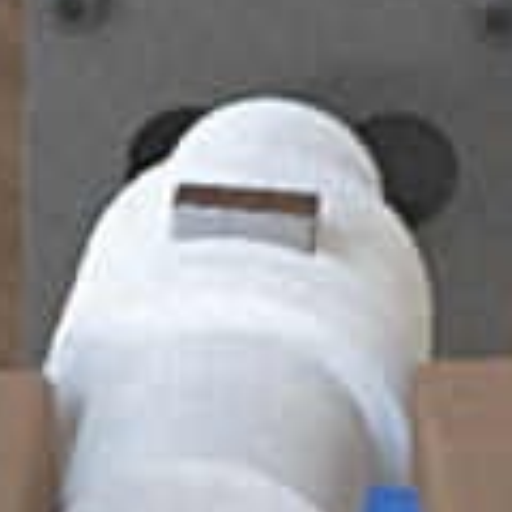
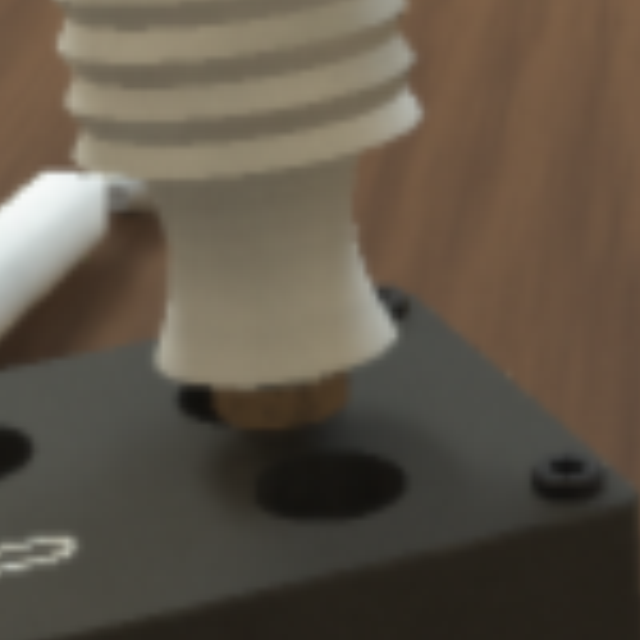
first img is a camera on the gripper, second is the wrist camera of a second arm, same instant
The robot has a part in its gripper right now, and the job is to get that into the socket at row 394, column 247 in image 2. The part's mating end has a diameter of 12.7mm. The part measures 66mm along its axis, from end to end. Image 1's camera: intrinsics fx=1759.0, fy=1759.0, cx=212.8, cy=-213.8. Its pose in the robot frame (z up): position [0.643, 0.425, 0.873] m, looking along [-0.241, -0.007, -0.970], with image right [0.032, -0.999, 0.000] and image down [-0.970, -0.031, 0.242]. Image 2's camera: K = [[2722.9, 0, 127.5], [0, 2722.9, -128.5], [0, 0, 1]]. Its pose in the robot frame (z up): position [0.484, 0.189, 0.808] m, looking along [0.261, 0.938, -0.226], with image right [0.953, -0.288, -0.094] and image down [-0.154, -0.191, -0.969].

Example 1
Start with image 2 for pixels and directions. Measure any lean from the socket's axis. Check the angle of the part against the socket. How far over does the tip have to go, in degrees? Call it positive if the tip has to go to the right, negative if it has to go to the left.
-3°
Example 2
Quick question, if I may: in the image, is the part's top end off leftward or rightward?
It is off 3° leftward.
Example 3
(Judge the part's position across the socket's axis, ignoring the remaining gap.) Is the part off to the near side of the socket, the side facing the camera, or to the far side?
near
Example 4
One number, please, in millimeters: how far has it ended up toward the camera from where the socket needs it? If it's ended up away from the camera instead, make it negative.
+8.9 mm
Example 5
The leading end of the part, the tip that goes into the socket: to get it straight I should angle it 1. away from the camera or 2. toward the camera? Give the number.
1
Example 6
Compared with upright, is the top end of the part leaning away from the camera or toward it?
away
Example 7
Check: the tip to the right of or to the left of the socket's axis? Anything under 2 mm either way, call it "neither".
Right
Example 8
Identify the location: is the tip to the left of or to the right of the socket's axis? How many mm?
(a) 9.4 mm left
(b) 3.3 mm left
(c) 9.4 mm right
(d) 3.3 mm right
d
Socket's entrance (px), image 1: (190, 167)
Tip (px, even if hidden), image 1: (277, 175)
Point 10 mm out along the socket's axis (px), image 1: (188, 210)
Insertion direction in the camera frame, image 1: [0.00, -0.24, 0.97]
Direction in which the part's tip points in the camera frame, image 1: [0.12, -0.24, 0.96]
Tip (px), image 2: (283, 406)
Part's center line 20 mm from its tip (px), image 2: (256, 200)
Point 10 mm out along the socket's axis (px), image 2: (238, 298)
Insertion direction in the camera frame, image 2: [0.09, 0.97, 0.23]
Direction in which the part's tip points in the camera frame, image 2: [0.14, 0.98, 0.12]
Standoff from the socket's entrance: 2.4 mm
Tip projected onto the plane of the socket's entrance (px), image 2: (285, 430)
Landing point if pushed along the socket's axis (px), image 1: (277, 165)
